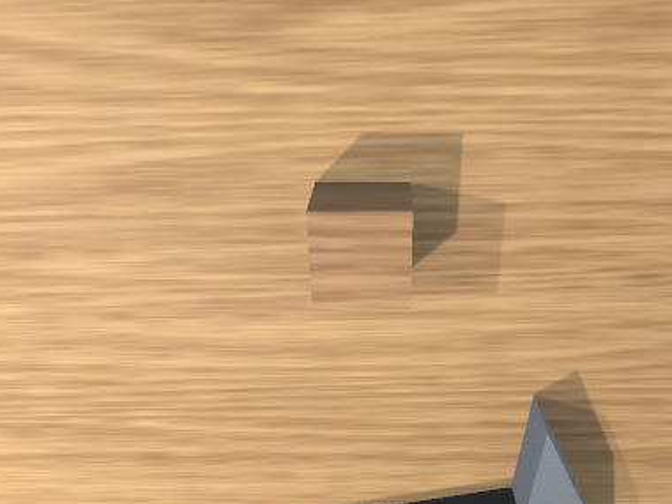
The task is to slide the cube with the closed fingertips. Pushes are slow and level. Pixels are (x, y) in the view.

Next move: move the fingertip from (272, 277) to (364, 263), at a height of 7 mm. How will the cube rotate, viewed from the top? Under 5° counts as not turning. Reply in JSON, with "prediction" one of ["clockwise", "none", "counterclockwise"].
{"prediction": "counterclockwise"}
